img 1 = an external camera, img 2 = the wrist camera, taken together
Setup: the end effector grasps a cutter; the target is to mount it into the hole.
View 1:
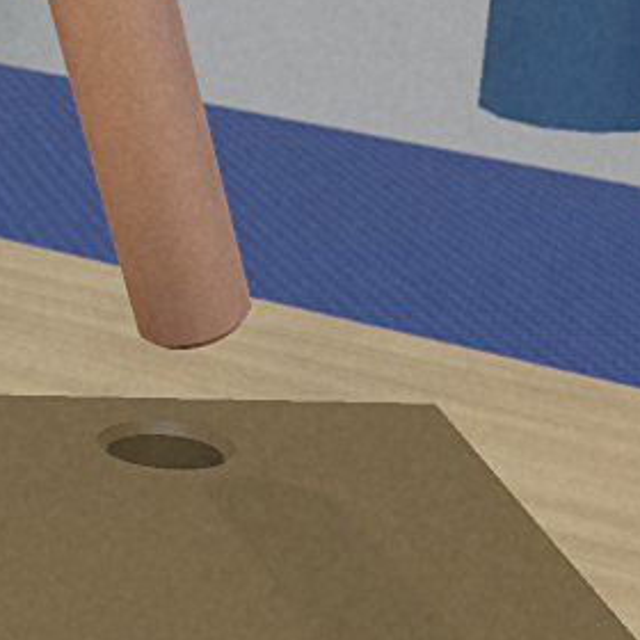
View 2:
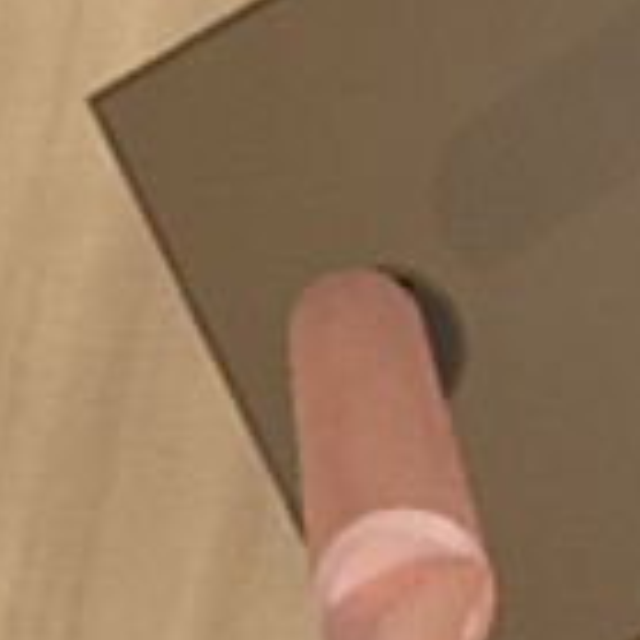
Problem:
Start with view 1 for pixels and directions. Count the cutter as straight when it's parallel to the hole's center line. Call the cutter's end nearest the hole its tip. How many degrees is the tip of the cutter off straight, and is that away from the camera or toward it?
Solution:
12°, away from the camera

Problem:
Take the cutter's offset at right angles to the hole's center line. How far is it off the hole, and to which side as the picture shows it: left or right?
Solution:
1.9 mm to the right

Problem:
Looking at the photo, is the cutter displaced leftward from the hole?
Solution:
No

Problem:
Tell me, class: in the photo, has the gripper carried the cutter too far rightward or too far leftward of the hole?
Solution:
It has carried it too far rightward.

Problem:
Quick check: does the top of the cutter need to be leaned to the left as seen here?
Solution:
No.
